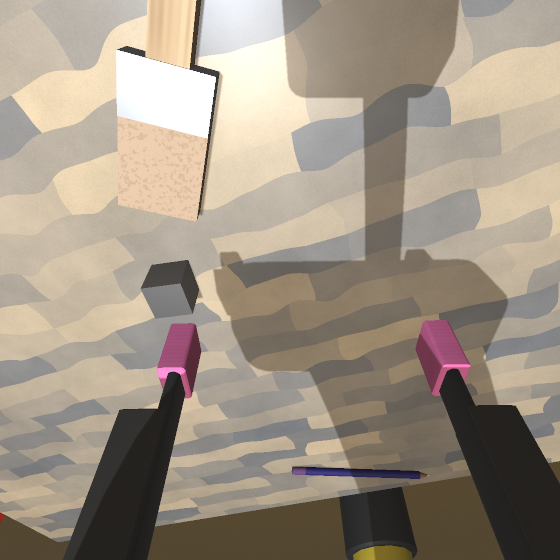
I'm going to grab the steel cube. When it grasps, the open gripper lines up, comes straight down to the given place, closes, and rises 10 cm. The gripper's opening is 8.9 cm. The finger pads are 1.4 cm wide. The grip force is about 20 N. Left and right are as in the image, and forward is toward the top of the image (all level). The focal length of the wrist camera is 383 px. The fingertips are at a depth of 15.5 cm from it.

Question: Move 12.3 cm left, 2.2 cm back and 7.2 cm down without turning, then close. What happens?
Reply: A finger hits the steel cube on the way in.

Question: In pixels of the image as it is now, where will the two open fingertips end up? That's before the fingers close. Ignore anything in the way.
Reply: (15, 275) and (165, 273)
